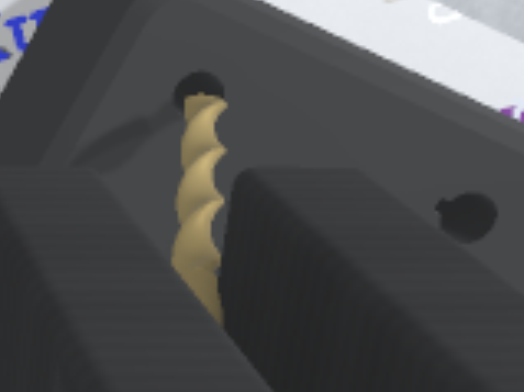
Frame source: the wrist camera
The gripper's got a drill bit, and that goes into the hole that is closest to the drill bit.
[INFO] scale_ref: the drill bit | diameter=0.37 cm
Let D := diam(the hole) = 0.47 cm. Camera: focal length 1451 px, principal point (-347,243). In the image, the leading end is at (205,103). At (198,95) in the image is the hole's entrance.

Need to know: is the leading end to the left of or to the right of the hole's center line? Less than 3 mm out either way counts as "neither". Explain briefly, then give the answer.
Leading end at (205,103), hole at (198,95)
Gap along the axis ≈ 2.4 mm
Pushed straight in, it lands at (197,95)
Its miss has a component of 1.3 px to the left
Scale that way ≈ 10.84 px/mm
Offset = 1.3 / 10.84 = 0.1 mm
Answer: neither
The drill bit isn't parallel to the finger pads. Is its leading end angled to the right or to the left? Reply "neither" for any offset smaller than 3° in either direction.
Right
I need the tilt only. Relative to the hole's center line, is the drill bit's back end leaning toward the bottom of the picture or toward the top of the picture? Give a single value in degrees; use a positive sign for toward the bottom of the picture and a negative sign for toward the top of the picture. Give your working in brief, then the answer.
Leading end at (205,103)
30 mm back along its center line: (196,271)
If it were straight, that would be at (343,221)
The difference has a component of 62.2 px toward the bottom of the picture
At about 12.78 px/mm, that's 62.2 / 12.78 = 4.9 mm
Its back end leans asin(4.9 / 30) = 9° that way, so its leading end points toward the top of the picture
Answer: 9
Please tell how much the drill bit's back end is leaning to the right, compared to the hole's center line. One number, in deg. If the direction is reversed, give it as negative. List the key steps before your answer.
Leading end at (205,103)
30 mm back along its center line: (196,271)
If it were straight, that would be at (343,221)
The difference has a component of 126.3 px to the left
At about 13.71 px/mm, that's 126.3 / 13.71 = 9.2 mm
Its back end leans asin(9.2 / 30) = 18° that way, so its leading end points to the right
Answer: -18
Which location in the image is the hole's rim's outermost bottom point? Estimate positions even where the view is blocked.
(194,120)
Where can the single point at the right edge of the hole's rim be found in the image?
(223,96)
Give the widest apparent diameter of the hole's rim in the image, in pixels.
53 px
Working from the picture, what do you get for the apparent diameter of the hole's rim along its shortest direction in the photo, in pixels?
46 px
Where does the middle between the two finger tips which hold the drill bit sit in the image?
(146,326)
